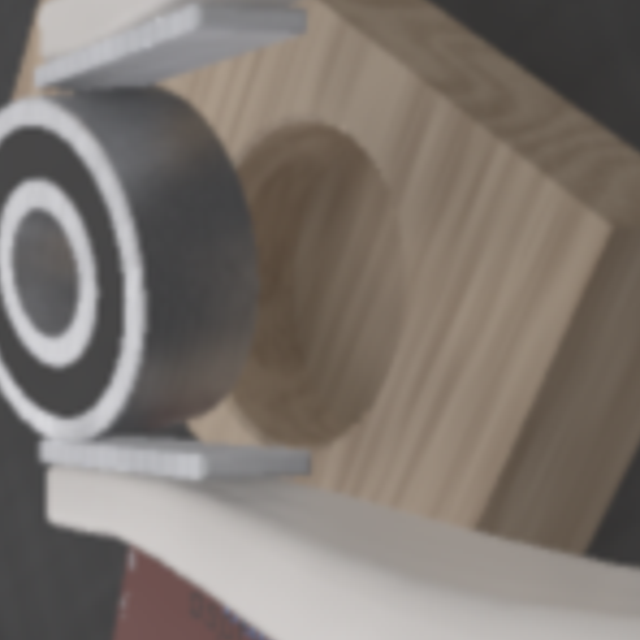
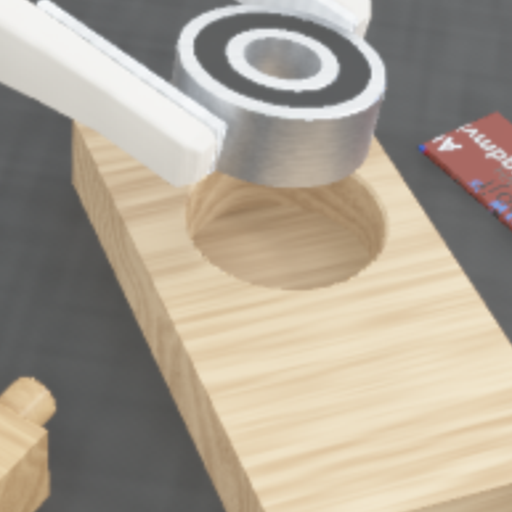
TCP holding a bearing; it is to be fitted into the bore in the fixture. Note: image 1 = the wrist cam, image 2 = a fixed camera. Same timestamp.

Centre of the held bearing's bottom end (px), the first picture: (156,254)
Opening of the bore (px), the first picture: (293,285)
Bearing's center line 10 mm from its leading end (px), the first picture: (72,268)
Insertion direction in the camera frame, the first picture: [0.88, -0.04, 0.47]
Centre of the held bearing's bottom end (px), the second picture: (268,127)
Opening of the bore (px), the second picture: (285,216)
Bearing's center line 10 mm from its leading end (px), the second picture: (279,75)
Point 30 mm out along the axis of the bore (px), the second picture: (303,80)
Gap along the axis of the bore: 20 mm
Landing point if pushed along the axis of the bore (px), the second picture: (258,215)
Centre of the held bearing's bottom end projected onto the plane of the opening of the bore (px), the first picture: (314,256)

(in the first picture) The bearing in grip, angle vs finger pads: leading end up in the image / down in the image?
Up

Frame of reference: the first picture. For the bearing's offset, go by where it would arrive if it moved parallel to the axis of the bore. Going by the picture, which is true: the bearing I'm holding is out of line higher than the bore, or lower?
higher

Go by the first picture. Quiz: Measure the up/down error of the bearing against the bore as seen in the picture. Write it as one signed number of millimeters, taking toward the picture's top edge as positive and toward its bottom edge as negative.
+3 mm

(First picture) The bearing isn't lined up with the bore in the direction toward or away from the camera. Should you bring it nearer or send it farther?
Farther

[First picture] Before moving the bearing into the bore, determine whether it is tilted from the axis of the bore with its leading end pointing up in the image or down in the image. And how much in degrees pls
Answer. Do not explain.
Up, 8 degrees

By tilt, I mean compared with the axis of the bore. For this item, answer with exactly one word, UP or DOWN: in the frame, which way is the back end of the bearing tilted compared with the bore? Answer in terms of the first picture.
DOWN

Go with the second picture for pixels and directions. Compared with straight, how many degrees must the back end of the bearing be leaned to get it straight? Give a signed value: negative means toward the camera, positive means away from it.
-7°

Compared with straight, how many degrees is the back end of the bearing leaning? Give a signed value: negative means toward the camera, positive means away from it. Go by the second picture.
+7°

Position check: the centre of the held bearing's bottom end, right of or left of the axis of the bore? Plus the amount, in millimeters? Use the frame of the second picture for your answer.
Left, 5 mm

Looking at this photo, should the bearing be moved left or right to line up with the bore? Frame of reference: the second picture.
It should be moved right.
